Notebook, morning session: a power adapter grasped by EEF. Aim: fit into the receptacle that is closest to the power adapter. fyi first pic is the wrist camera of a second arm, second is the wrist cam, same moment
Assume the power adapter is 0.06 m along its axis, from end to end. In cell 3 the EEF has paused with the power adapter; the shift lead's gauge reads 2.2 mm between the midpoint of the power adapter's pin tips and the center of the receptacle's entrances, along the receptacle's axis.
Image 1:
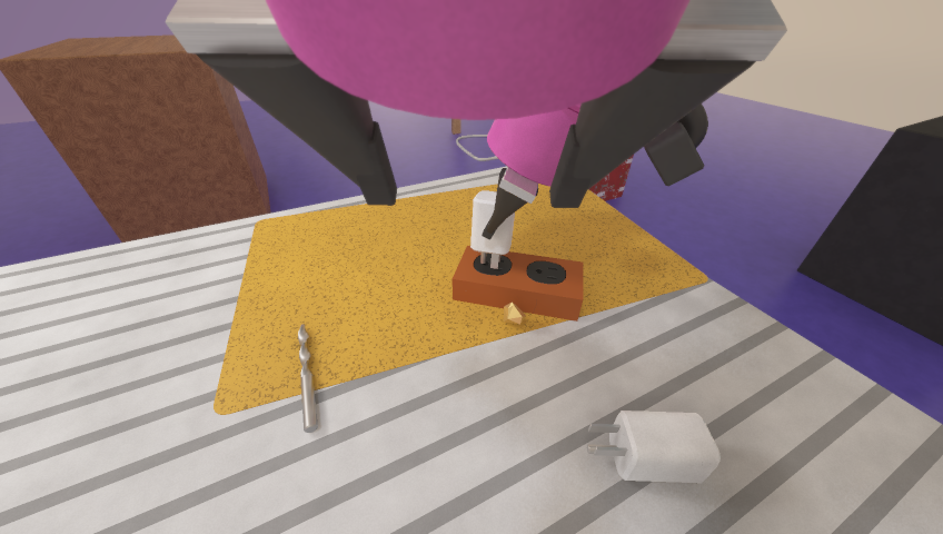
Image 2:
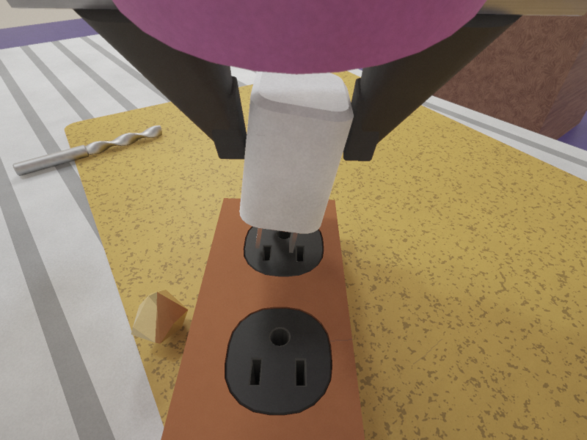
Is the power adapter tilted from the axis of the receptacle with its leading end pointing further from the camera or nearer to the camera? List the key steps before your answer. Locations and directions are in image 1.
Leading end at (489, 264)
50 mm back along its center line: (494, 208)
If it were straight, that would be at (491, 212)
The difference has a component of 4.8 px further from the camera
At about 0.62 px/mm, that's 4.8 / 0.62 = 7.7 mm
Its upper end leans asin(7.7 / 50) = 9° that way, so its leading end points nearer to the camera
Answer: nearer
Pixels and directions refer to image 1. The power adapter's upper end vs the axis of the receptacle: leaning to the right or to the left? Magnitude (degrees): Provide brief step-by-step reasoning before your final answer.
Leading end at (489, 264)
50 mm back along its center line: (494, 208)
If it were straight, that would be at (491, 212)
The difference has a component of 2.4 px to the right
At about 1.28 px/mm, that's 2.4 / 1.28 = 1.9 mm
Its upper end leans asin(1.9 / 50) = 2° that way, so its leading end points to the left
Answer: 2° right
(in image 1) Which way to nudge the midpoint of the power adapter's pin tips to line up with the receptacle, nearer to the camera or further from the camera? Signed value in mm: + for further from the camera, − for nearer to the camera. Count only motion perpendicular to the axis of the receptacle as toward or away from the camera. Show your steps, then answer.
Image 1: leading end at (489, 264), receptacle at (492, 264)
Image 2: leading end at (275, 235), receptacle at (283, 243)
Let g be the gap along the axis, d the offset away from image 1's camera, and s the offset to the right in image 1
s ≈ -2.6 mm
In image 1 it looks -0.2 mm out along the axis: 0.8 g + 0.6 d = -0.2
In image 2 it looks -3.4 mm across the axis (right is positive): 0.99 d + 0.13 s = -3.4
Solving: g = 2.1 mm, d = -3.1 mm
Answer: 3.1
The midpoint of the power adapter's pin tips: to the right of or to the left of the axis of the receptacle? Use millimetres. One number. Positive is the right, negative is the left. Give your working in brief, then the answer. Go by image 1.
Leading end at (489, 264), receptacle at (492, 264)
Gap along the axis ≈ 2.2 mm
Pushed straight in, it lands at (489, 266)
Its miss has a component of 3.0 px to the left
Scale that way ≈ 1.16 px/mm
Offset = 3.0 / 1.16 = 2.6 mm
Answer: -2.6
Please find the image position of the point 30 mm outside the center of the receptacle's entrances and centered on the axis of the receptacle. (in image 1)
(494, 234)
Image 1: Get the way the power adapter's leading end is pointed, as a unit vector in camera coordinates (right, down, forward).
[-0.05, 0.87, 0.48]
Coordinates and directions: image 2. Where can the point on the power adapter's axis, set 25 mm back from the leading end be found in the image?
(284, 184)
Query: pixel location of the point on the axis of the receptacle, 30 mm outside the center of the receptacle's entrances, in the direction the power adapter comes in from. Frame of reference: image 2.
(283, 179)
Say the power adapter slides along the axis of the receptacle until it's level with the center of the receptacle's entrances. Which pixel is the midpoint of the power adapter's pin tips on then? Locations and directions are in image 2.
(275, 239)
